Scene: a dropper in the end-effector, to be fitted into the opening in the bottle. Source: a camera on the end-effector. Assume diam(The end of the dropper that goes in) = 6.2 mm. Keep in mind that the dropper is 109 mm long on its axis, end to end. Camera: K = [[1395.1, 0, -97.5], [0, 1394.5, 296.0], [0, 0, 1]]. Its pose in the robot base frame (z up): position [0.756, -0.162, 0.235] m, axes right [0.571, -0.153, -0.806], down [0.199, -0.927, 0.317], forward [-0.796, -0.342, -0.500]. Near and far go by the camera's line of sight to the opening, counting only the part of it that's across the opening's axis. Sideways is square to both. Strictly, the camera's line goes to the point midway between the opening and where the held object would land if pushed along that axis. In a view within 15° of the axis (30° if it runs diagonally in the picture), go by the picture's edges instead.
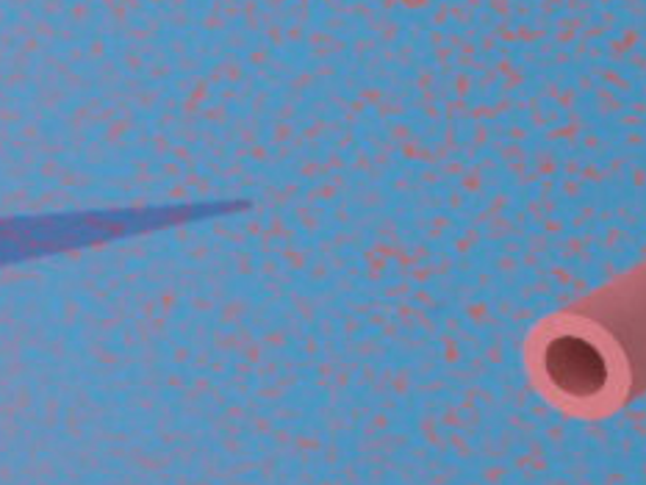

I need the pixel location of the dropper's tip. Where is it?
(249, 203)

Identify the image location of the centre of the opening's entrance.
(574, 366)

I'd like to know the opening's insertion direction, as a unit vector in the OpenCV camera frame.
[0.81, -0.32, 0.50]

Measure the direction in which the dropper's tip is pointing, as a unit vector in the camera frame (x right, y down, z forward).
[0.79, -0.14, 0.59]

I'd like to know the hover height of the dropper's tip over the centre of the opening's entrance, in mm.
5 mm

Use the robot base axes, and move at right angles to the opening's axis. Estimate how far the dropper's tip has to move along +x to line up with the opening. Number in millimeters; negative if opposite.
42

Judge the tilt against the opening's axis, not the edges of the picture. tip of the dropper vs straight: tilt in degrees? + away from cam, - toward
+8.3°

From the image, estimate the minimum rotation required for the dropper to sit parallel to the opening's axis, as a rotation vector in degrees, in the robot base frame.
[11, -3, 0]

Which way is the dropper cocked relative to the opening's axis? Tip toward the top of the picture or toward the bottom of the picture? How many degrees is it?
down, 8.0°

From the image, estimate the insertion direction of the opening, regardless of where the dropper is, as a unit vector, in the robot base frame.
[0.00, 0.00, -1.00]

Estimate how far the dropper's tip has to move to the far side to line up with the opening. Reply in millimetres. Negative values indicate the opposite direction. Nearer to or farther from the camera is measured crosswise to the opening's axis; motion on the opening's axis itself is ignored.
-28

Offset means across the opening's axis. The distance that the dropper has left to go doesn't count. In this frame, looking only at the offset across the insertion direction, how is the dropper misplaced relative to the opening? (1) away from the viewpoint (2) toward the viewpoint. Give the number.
1
